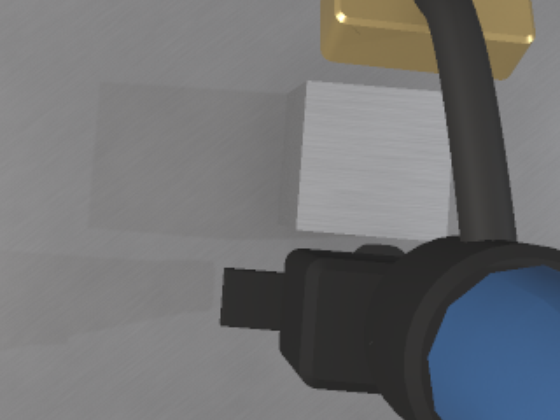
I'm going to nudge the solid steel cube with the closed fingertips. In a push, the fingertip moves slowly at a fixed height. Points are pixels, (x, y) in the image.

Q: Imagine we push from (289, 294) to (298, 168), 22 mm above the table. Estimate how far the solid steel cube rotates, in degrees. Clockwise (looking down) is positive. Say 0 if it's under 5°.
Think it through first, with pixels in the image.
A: In the image, it goes mostly up.
The center of mass is at (361, 162). Projected to the push's height, it's at (357, 163).
The push's line passes left of the center of mass.
Pushing up, left of the center of mass, turns it clockwise.
Answer: 33
